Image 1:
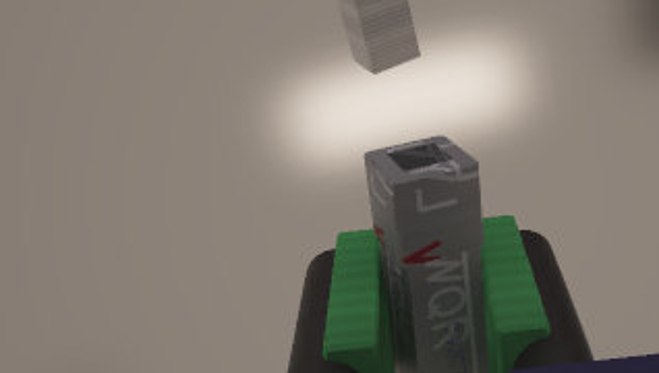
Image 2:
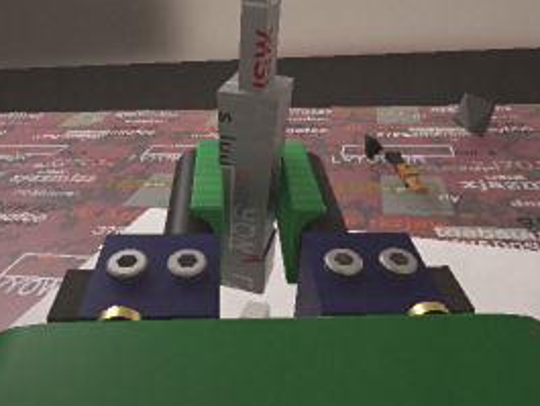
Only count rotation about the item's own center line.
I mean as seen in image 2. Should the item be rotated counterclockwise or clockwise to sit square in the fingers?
counterclockwise

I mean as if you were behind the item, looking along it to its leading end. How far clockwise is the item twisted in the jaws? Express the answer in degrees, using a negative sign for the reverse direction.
19

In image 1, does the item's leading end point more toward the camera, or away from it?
toward

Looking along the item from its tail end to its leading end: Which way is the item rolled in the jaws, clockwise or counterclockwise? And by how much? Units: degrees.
clockwise, 19°

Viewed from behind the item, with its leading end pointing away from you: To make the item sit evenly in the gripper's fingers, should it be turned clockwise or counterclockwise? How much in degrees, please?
counterclockwise, 19°
